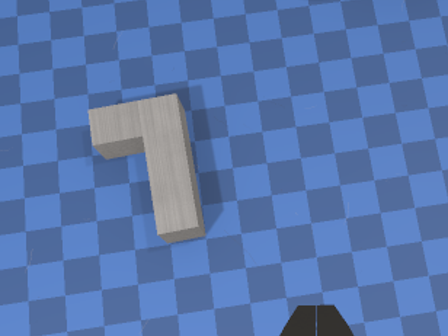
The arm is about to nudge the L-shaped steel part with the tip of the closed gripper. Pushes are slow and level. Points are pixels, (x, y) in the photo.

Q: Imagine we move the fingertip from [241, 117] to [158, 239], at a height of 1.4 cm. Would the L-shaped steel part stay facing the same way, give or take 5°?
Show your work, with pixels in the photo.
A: In the photo, it goes mostly down.
The center of mass is at [158, 158].
The push's line passes right of the center of mass.
Pushing down, right of the center of mass, turns it clockwise.
Answer: No.
